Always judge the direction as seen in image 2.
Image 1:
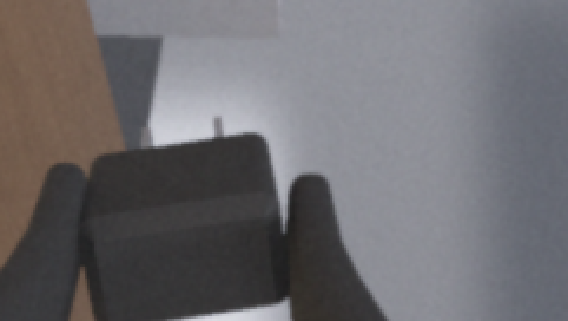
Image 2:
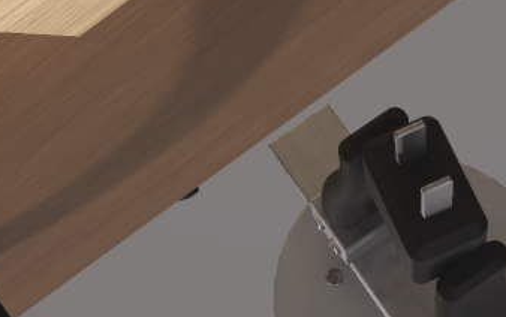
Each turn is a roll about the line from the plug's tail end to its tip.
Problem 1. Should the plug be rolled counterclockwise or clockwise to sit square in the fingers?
counterclockwise
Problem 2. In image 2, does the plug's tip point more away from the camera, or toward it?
toward
